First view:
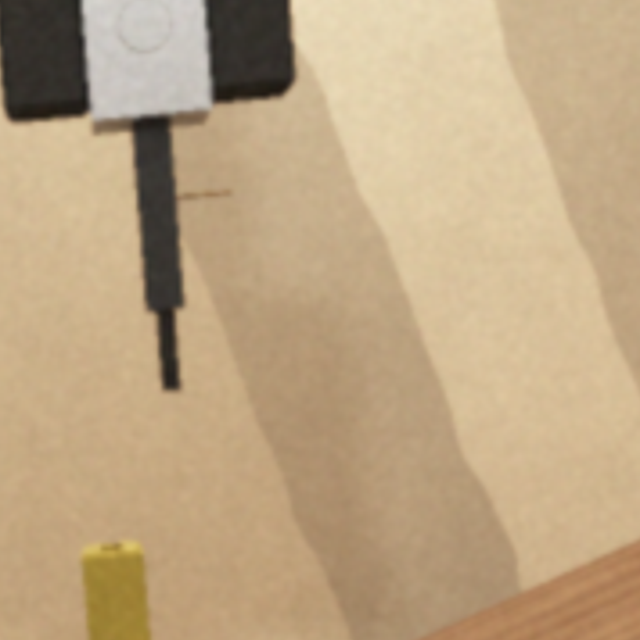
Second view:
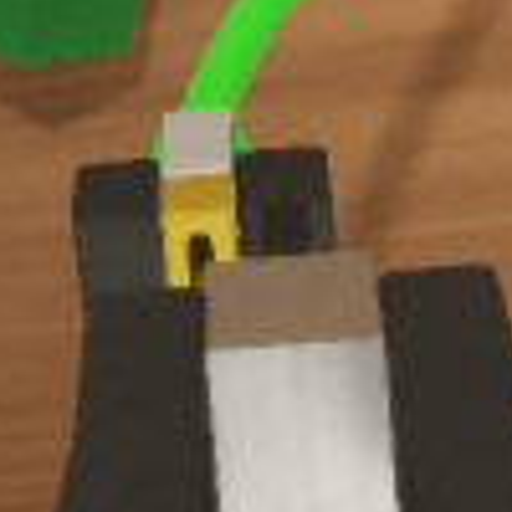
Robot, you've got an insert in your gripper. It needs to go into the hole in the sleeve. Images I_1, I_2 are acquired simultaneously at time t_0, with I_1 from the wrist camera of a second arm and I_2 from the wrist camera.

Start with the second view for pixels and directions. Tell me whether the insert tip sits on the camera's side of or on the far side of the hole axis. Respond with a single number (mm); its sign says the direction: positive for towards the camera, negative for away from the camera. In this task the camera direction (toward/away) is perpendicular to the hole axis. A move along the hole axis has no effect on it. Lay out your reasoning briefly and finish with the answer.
The second view: tip at [285, 223], hole at [201, 268]
The first view: tip at [171, 391], hole at [111, 547]
Let g be the gap along the axis, d the offset away from the second view's camera, and s the offset to the right in the second view
s ≈ 5.7 mm
In the second view it looks -2.9 mm out along the axis: 0.35 g + 0.93 d - 0.04 s = -2.9
In the first view it looks 12.6 mm out along the axis: 1.0 g - 0.09 d = 12.6
Solving: g = 11.9 mm, d = -7.4 mm
=> 7.4
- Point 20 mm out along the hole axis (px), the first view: [91, 300]
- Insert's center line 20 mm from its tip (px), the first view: [152, 149]
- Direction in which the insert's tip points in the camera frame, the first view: [0.09, 0.99, 0.13]
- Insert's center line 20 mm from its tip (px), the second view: [294, 335]
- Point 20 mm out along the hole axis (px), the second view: [202, 379]
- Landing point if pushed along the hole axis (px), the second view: [280, 164]
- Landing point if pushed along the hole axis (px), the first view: [182, 533]
